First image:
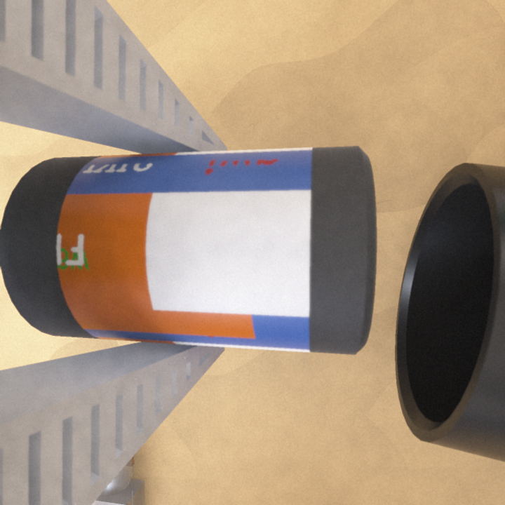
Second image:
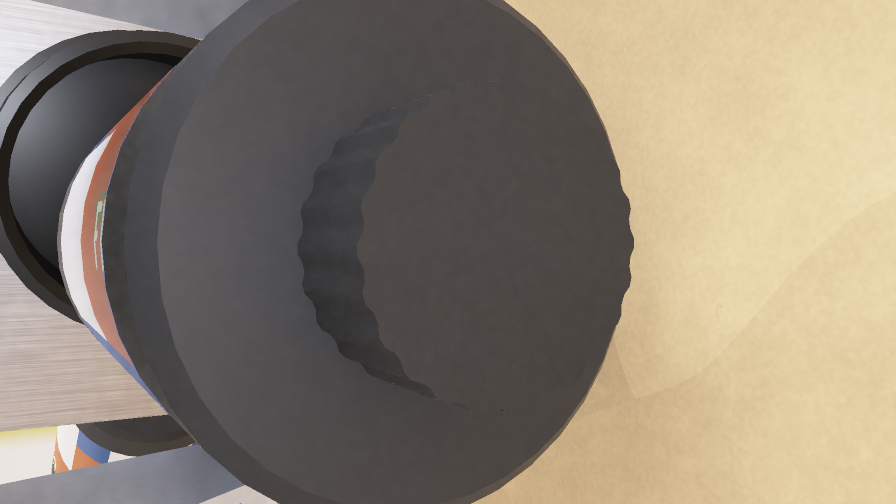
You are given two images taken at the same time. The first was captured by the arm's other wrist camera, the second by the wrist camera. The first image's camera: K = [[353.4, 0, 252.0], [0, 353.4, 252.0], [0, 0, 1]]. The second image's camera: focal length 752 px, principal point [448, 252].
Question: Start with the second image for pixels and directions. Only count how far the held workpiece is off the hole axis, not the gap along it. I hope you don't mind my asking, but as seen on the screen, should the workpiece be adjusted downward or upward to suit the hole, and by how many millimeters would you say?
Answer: Upward, 8.7 mm

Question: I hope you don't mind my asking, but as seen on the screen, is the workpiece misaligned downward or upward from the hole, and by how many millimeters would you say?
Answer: Downward, 8.7 mm

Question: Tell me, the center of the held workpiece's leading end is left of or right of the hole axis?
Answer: right

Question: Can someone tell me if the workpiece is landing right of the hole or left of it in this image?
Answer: It's landing right of it.

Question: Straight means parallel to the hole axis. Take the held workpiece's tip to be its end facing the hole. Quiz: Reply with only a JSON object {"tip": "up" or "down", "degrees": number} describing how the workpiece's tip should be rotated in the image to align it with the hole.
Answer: {"tip": "up", "degrees": 9}

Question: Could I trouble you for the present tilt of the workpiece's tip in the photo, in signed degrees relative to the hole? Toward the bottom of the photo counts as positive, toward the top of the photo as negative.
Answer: +9°
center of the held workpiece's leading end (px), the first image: [361, 250]
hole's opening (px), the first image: [430, 297]
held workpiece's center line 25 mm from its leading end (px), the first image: [263, 249]
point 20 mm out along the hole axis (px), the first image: [342, 281]
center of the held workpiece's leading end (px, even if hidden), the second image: [212, 242]
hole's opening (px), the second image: [161, 188]
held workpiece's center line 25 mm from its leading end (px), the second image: [250, 243]
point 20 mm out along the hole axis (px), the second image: [184, 200]
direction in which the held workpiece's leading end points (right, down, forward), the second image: [-0.51, -0.01, 0.86]
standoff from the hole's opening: 16.3 mm
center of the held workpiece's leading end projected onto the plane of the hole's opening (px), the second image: [192, 229]
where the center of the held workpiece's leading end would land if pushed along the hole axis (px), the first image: [429, 261]
